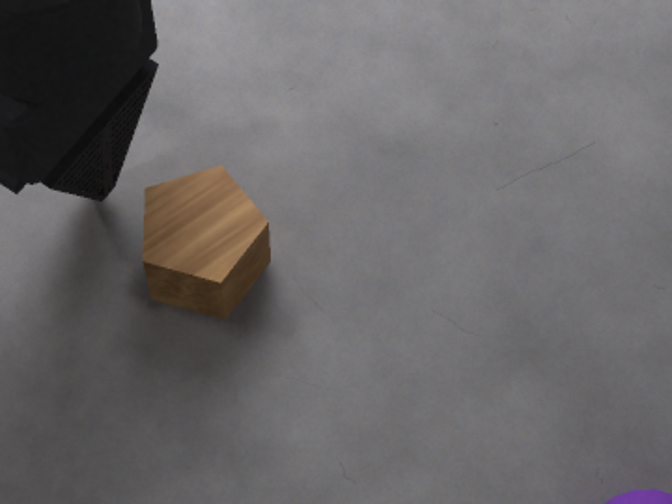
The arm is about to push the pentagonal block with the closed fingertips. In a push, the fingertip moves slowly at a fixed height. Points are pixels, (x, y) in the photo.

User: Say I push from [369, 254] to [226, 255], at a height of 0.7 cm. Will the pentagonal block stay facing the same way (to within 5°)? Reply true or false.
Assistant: true
